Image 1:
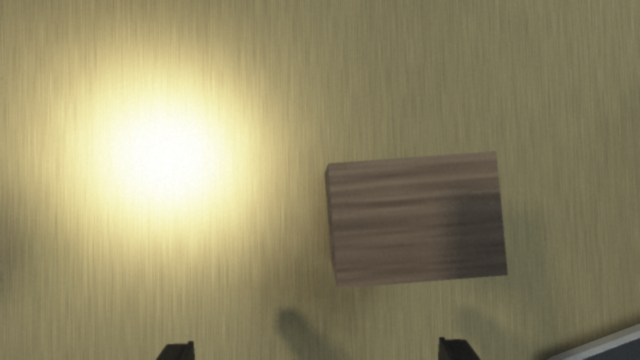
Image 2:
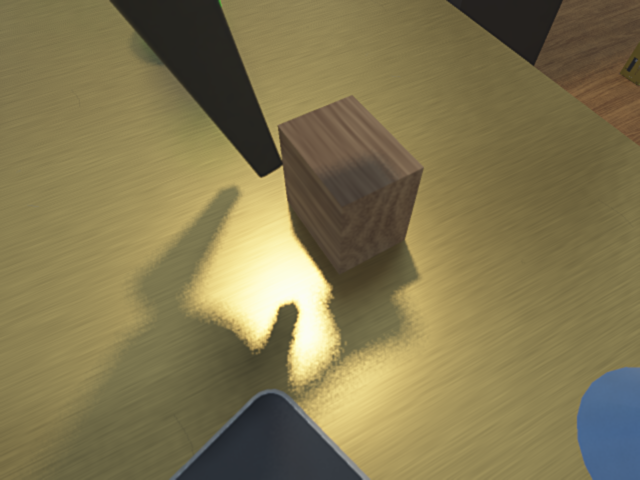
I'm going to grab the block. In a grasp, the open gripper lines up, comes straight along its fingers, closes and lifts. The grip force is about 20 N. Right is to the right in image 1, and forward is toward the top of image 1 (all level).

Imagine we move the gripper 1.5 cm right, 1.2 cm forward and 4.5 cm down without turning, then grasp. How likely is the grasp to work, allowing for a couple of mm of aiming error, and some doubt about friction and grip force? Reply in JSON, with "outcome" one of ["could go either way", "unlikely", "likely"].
{"outcome": "unlikely"}
